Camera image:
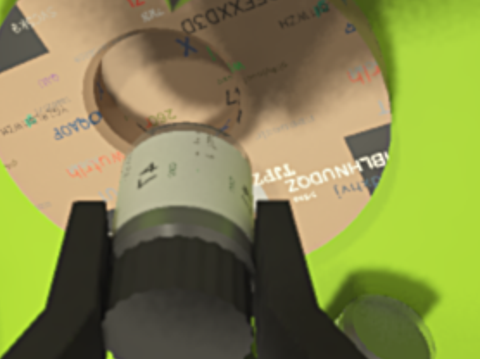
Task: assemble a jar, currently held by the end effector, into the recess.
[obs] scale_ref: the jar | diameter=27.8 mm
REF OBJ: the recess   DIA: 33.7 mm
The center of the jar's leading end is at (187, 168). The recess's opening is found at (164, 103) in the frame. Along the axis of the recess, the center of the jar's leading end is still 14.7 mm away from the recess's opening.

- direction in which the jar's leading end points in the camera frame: [0.04, -0.69, 0.72]
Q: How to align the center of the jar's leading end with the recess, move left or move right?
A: left
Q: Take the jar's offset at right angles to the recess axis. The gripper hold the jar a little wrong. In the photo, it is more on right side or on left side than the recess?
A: Right side
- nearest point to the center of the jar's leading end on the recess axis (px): (153, 143)
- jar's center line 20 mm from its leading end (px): (183, 234)
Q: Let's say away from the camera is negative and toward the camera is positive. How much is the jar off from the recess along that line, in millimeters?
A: -4 mm
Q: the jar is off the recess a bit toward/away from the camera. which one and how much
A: away, 4 mm
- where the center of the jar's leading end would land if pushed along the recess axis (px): (196, 127)
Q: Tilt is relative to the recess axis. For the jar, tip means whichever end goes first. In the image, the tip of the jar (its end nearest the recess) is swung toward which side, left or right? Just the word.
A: left
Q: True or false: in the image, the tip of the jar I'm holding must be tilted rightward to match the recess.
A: True
